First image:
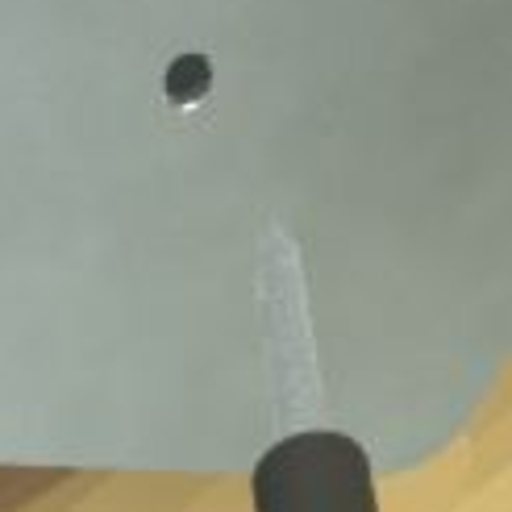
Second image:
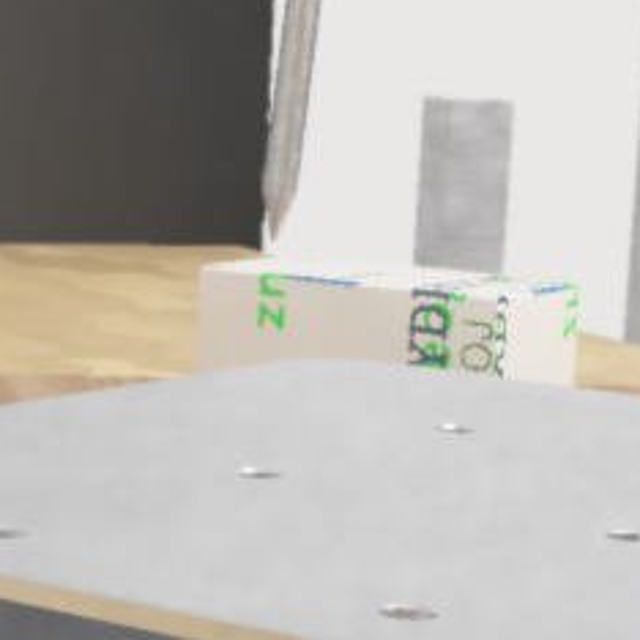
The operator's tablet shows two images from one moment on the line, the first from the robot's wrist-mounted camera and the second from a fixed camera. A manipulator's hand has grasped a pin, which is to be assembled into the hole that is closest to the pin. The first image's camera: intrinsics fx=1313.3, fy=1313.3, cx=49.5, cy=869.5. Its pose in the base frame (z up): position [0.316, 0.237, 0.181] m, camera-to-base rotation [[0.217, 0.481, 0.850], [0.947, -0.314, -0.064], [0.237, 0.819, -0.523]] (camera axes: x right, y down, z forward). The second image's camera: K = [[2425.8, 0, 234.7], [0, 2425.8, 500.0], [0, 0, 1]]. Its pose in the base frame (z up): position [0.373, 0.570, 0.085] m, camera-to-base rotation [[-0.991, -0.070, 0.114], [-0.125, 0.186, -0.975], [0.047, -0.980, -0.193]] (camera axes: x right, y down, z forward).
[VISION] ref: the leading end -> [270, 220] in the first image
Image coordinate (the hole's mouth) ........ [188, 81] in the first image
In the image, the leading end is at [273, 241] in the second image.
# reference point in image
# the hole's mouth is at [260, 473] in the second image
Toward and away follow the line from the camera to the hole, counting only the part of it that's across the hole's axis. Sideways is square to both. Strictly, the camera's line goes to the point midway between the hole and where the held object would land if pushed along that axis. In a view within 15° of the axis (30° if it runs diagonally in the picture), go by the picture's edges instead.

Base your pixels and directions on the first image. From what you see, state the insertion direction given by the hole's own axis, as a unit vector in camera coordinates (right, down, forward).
[-0.24, -0.82, 0.52]
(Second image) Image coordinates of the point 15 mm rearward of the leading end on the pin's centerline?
[288, 122]
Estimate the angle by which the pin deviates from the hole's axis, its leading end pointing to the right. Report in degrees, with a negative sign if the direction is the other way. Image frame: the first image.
11
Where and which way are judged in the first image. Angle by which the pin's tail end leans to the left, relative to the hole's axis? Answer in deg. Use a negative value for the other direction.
11
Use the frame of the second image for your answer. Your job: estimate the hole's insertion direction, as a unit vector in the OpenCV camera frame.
[-0.05, 0.98, 0.19]
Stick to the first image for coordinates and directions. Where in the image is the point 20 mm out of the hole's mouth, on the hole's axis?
[241, 173]
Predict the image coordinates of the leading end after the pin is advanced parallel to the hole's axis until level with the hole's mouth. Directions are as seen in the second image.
[261, 473]
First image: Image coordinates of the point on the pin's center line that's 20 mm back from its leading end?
[288, 339]
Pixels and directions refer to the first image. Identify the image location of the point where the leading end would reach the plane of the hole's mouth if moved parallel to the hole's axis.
[188, 79]
